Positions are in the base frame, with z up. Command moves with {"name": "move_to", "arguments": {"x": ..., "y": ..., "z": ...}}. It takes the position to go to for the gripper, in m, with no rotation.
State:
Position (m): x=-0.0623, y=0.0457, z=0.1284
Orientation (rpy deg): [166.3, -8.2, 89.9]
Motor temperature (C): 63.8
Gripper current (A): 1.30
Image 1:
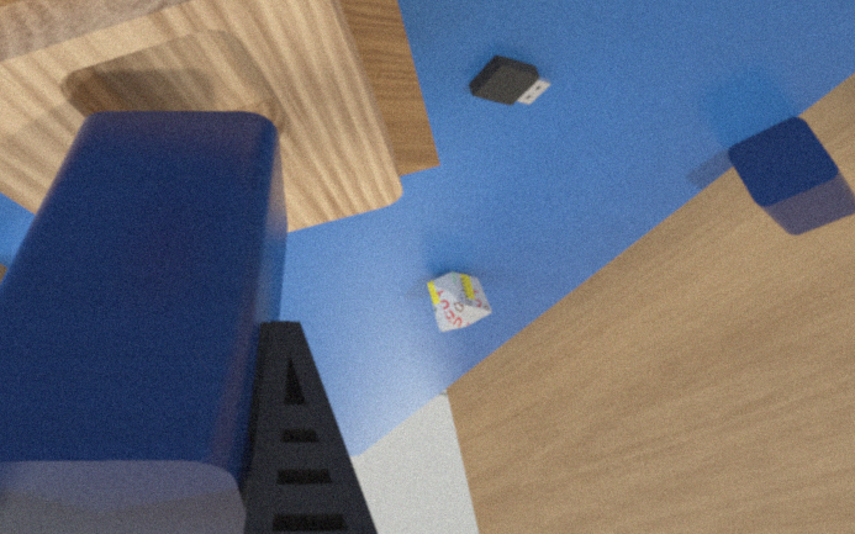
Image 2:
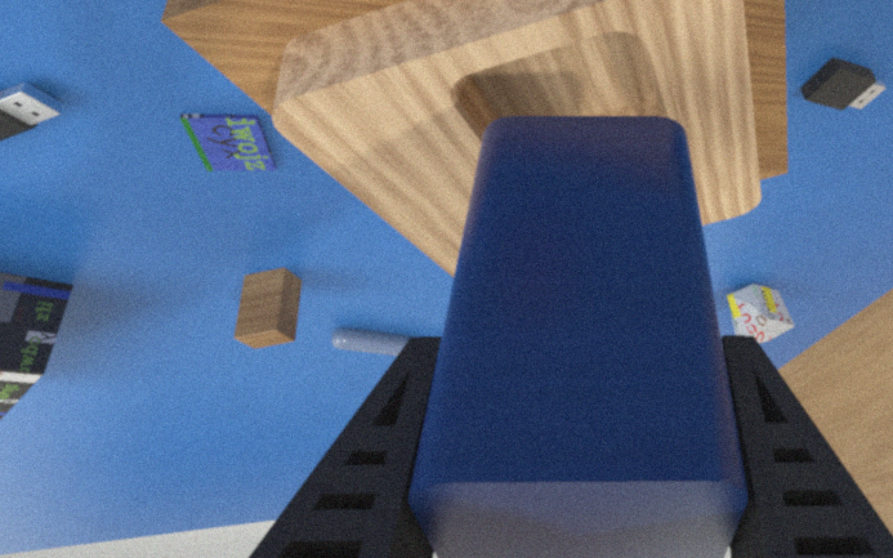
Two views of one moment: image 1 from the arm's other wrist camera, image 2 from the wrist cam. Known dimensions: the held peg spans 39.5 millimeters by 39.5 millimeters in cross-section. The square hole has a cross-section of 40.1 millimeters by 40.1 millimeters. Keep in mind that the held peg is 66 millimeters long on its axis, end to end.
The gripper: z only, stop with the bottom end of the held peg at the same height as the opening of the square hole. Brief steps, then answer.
Now at x=-0.0623, y=0.0457, z=0.1284
Move by x=0.0000, y=0.0000, z=-0.0198
x: -0.0623 + 0.0000 = -0.0623
y: 0.0457 + 0.0000 = 0.0457
z: 0.1284 - 0.0198 = 0.1086
Final answer: {"name": "move_to", "arguments": {"x": -0.0623, "y": 0.0457, "z": 0.1086}}
